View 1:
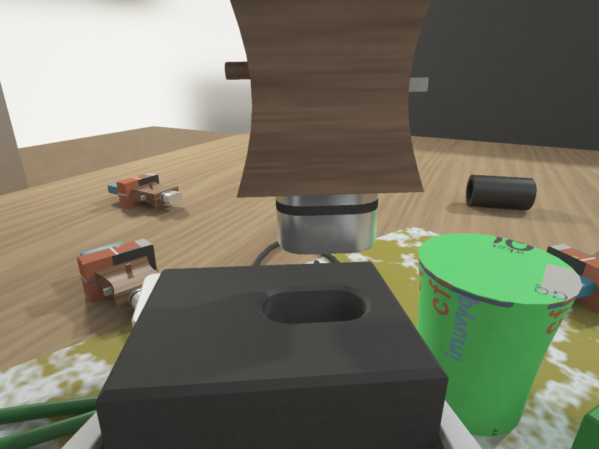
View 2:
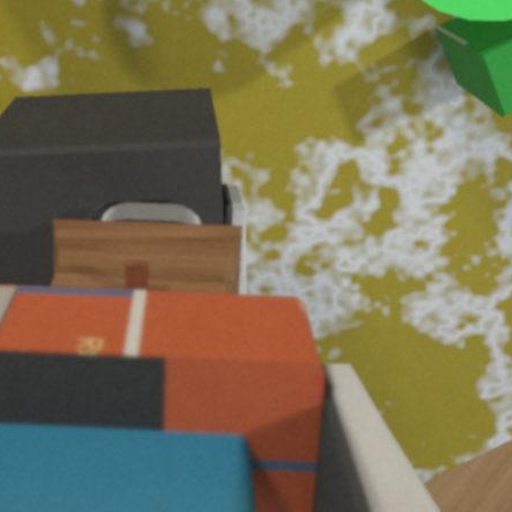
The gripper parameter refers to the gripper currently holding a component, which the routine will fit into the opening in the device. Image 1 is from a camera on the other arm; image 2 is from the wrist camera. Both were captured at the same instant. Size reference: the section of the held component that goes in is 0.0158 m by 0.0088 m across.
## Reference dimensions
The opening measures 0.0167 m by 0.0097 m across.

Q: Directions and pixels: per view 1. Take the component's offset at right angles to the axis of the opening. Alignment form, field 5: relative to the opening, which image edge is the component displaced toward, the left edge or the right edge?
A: Right edge
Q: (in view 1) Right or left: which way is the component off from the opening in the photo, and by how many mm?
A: Right, 1.7 mm
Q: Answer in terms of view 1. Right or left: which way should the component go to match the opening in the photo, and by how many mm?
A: Left, 1.7 mm
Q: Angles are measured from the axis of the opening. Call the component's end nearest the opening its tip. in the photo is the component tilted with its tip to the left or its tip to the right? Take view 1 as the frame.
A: right
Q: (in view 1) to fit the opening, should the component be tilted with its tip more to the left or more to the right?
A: left
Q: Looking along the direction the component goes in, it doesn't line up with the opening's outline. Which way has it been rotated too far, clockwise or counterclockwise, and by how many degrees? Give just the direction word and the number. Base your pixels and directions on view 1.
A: clockwise 4
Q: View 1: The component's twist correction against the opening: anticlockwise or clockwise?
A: The twist correction is anticlockwise.
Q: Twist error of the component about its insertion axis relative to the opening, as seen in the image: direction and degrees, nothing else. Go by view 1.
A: clockwise 4°
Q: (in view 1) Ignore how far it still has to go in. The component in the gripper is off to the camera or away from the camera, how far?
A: Away from the camera, 4.4 mm.
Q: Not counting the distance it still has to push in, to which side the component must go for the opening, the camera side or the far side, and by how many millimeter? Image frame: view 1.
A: To the camera side, 4.4 mm.
